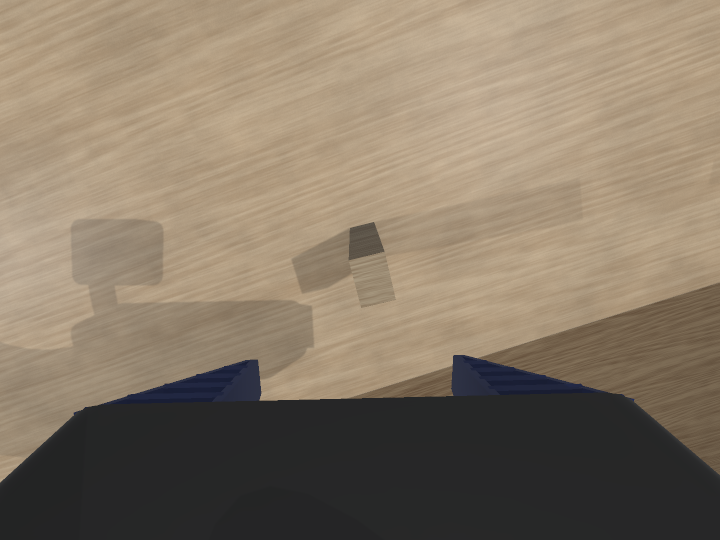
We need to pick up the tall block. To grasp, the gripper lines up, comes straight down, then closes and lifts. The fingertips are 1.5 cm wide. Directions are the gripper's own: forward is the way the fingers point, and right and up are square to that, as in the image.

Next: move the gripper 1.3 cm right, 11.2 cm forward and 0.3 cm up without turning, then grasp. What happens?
It's held firmly, and lifts cleanly.

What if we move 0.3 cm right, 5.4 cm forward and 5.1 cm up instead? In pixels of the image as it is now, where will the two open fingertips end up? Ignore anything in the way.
(282, 221) and (435, 218)

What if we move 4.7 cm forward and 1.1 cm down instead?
(283, 345) and (427, 342)

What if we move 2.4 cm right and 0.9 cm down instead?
(323, 394) and (511, 390)

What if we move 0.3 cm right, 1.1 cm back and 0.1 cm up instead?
(261, 390) and (469, 385)

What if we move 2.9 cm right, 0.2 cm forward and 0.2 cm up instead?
(336, 367) and (525, 363)

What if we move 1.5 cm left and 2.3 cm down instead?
(227, 427) and (412, 422)

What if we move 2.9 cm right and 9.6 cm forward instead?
(342, 291) and (459, 289)

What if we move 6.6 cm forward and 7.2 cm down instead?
(296, 421) and (418, 418)
